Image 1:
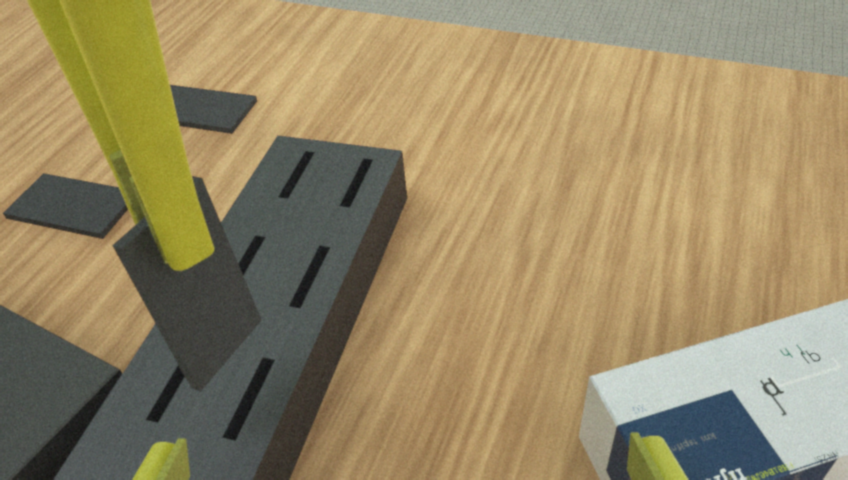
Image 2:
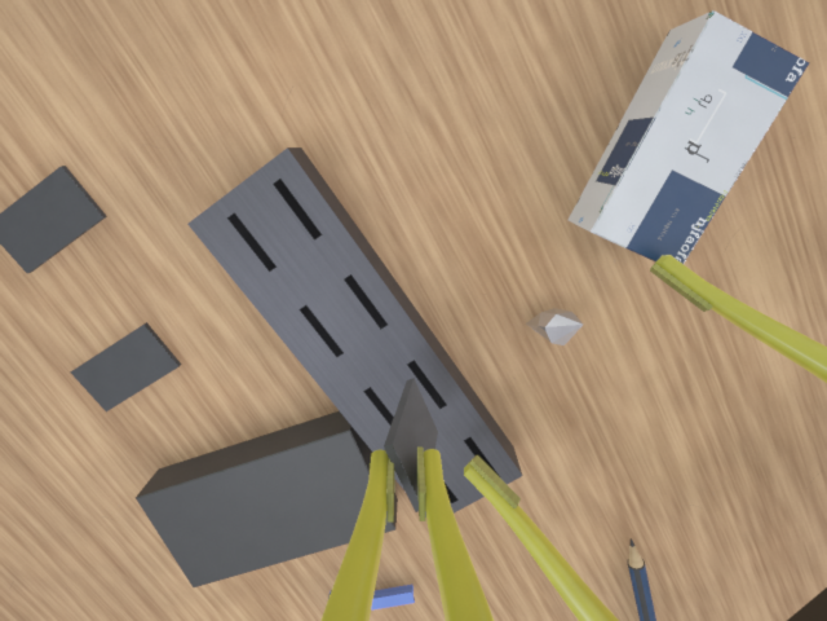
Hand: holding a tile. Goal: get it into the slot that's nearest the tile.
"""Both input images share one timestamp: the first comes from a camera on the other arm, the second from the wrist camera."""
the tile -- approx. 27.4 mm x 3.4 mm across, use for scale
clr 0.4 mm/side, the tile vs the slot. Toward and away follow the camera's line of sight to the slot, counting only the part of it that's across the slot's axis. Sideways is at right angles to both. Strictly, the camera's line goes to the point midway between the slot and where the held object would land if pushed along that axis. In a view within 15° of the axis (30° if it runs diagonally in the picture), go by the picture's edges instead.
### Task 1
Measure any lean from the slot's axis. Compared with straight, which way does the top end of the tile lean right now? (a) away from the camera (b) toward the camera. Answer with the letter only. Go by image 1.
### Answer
a
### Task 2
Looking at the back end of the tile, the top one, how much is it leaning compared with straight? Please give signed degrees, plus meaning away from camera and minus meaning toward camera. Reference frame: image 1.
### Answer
+7°
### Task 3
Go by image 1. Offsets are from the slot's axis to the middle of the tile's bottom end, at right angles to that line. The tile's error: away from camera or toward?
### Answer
Away from the camera.
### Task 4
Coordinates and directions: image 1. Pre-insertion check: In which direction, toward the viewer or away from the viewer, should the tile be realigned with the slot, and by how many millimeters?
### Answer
Toward the viewer, 2.2 mm
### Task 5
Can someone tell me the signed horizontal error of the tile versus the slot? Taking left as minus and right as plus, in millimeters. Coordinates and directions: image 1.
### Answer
-0.7 mm
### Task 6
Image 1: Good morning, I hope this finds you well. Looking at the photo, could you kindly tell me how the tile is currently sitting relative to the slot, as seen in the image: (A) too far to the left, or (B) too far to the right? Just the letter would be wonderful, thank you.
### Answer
A
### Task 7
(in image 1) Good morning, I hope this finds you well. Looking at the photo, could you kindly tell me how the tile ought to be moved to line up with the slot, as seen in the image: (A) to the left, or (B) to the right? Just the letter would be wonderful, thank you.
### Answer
B
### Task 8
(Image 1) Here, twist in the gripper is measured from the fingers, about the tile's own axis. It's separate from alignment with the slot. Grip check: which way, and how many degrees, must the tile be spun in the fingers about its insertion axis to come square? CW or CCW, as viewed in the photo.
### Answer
CW 23°
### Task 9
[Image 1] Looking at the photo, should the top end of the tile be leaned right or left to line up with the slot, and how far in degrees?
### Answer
Right, 2°
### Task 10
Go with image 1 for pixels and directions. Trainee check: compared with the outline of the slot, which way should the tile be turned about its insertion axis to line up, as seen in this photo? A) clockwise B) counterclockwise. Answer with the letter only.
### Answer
B
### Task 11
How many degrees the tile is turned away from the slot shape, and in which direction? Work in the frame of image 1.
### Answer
11° clockwise
